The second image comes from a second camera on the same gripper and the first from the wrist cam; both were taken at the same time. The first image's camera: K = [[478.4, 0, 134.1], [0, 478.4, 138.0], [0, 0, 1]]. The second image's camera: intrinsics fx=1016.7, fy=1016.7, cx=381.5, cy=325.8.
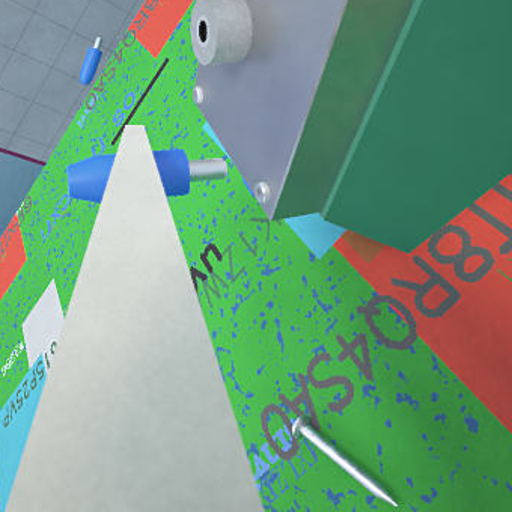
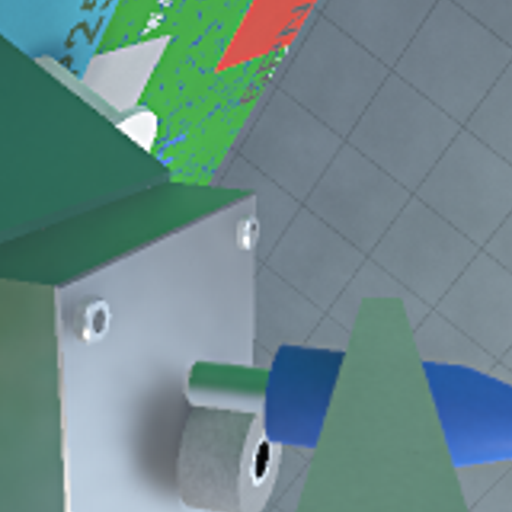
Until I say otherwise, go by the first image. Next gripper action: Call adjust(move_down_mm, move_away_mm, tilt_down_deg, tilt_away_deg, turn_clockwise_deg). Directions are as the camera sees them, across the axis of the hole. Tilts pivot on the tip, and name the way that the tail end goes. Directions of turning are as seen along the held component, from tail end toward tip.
adjust(-36.3, 9.0, 3, -4, 0)
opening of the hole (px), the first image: (203, 31)
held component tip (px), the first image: (224, 168)
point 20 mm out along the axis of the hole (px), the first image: (131, 36)
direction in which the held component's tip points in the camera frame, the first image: [0.98, -0.07, 0.18]
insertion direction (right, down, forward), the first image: [0.96, -0.12, 0.24]
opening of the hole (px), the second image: (261, 459)
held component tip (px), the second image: (189, 381)
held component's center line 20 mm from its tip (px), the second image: (352, 402)
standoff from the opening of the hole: 2 mm
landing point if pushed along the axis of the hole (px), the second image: (176, 379)
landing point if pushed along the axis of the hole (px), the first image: (230, 167)

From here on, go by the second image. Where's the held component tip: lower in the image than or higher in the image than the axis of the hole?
higher
